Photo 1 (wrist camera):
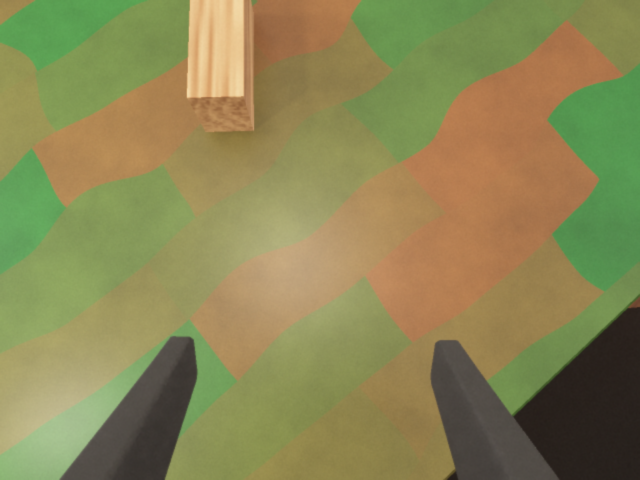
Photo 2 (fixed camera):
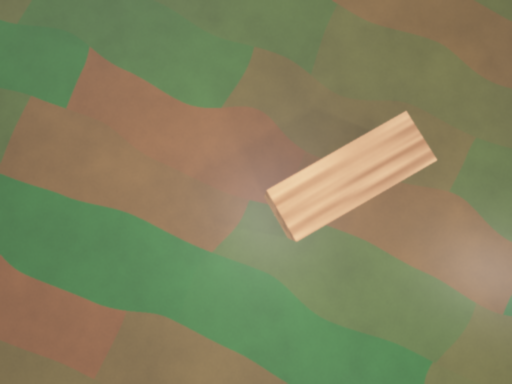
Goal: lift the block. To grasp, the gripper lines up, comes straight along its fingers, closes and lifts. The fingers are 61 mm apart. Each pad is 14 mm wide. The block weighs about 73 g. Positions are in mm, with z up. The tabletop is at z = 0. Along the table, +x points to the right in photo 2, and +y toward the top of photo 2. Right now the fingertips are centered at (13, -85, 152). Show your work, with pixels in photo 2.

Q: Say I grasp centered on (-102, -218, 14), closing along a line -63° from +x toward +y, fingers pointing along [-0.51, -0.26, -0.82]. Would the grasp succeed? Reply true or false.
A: Open fingertips: (344, 135) and (391, 220)
Their height above the table: 14 mm
Way in: clear.
The fingers overlap it by 39 mm from their tips.
Width at the pads: 32 mm
Once gripped, the pads press on it head-on.
Weight: about 73 g
Center of mass: (341, 180)
The pads can hold that.
Answer: true
